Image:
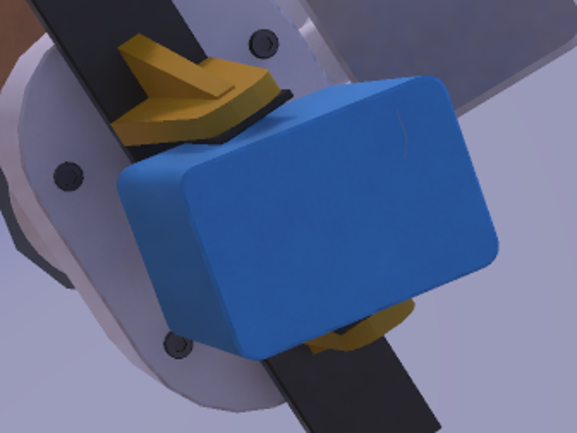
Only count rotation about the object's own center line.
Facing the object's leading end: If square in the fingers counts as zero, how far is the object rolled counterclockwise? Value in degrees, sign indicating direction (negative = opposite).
-12.8
